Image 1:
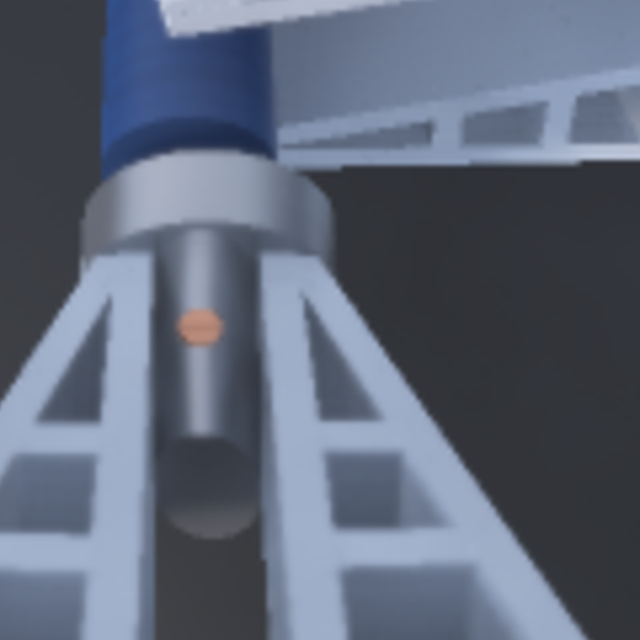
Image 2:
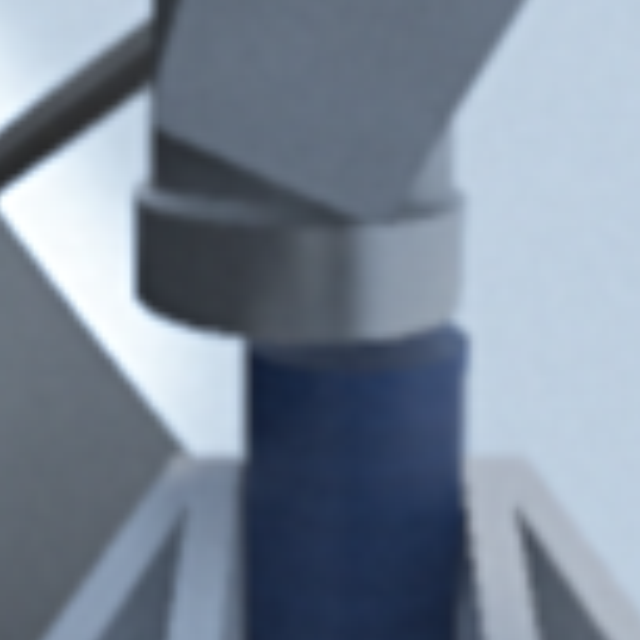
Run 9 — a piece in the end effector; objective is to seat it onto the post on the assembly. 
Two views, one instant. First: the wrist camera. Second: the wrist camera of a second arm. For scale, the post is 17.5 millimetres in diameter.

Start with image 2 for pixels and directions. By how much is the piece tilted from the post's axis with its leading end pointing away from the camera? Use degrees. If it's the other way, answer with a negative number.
-1
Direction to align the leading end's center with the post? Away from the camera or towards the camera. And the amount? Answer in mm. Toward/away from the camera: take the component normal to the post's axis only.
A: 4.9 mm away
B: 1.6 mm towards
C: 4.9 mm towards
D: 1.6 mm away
D
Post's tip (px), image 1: [189, 171]
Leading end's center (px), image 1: [208, 224]
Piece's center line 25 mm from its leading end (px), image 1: [207, 451]
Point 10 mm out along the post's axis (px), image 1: [189, 258]
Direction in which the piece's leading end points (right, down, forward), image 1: [-0.01, -0.76, 0.65]
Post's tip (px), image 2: [355, 336]
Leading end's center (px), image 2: [297, 299]
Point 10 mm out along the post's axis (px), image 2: [357, 208]
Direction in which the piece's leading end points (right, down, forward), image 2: [-0.03, 0.98, 0.22]
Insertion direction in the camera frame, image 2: [-0.01, 0.97, 0.24]
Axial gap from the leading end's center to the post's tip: 3.3 mm
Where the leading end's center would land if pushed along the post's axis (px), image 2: [296, 341]
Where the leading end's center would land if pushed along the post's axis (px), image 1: [208, 196]
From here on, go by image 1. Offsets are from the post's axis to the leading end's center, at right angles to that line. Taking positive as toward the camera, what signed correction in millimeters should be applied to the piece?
+4.3 mm
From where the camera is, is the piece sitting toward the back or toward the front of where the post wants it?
back
